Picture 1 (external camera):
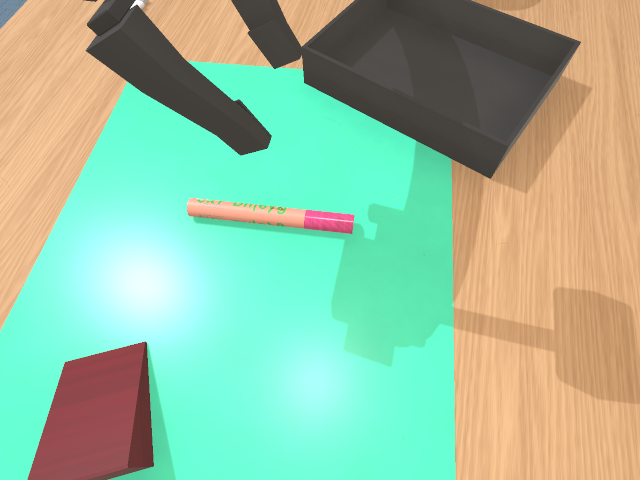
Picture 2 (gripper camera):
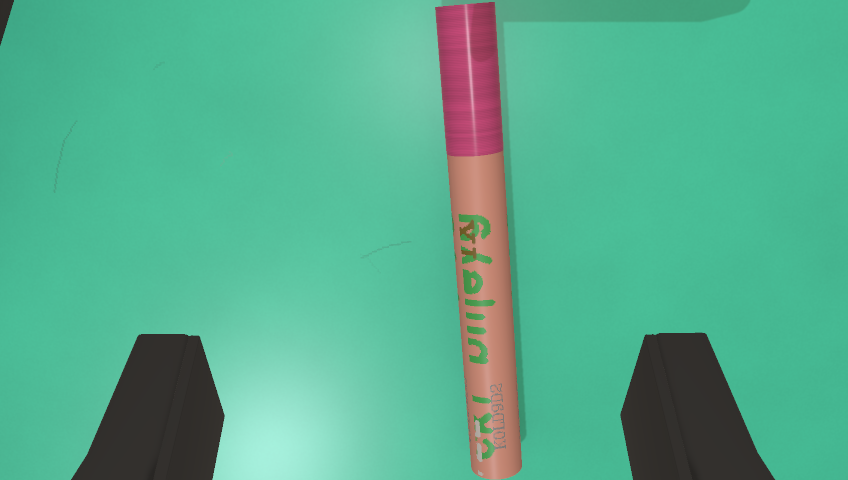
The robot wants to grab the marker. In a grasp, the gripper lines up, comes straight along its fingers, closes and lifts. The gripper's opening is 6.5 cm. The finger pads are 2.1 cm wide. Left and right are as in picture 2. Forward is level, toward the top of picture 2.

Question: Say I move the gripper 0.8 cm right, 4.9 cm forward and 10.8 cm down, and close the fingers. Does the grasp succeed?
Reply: Yes.

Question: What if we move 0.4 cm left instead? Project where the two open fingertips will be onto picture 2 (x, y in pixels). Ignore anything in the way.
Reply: (190, 376) and (608, 375)

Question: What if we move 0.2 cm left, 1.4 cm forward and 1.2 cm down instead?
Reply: (211, 266) and (605, 265)

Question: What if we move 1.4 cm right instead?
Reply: (303, 376) and (720, 375)

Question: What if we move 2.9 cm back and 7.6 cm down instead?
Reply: (294, 355) and (549, 354)

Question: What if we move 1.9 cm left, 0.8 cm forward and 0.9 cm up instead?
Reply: (63, 355) and (520, 354)
